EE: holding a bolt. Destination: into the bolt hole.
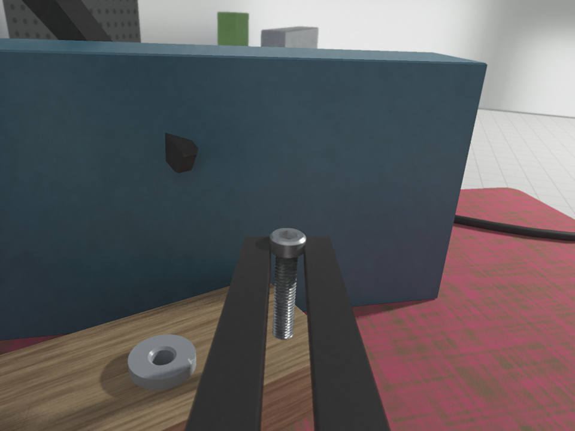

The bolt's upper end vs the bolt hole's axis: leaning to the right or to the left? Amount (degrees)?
0 degrees
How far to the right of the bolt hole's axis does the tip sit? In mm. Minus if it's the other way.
33.4
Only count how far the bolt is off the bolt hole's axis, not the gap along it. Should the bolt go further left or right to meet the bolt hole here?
left
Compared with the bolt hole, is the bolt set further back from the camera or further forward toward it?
Further back
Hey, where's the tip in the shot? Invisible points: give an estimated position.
(282, 333)
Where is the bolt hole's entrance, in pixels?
(162, 355)
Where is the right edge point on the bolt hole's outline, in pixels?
(173, 354)
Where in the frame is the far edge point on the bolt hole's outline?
(163, 347)
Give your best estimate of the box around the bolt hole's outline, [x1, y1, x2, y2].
[150, 347, 173, 363]
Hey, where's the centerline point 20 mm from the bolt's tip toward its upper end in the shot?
(285, 273)
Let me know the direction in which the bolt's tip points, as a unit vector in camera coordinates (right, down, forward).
[-0.05, 0.91, 0.41]
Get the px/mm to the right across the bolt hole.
3.7
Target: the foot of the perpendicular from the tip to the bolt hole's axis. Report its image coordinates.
(161, 343)
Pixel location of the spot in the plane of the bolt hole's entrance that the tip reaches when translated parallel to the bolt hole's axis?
(282, 345)
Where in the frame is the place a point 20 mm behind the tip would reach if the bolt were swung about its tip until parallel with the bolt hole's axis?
(285, 273)
